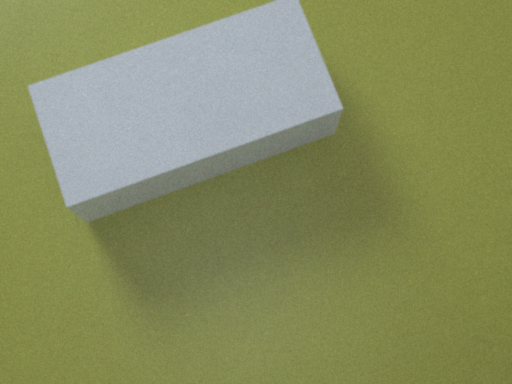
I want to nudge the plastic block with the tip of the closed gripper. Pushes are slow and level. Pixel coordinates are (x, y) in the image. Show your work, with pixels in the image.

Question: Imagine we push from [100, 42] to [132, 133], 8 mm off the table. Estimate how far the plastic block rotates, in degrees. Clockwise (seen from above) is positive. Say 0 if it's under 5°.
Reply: Center of mass: [188, 110]
Looking along the push, its line passes 27 mm right of the center of mass.
Pushing on the right turns it counterclockwise.
Answer: -34
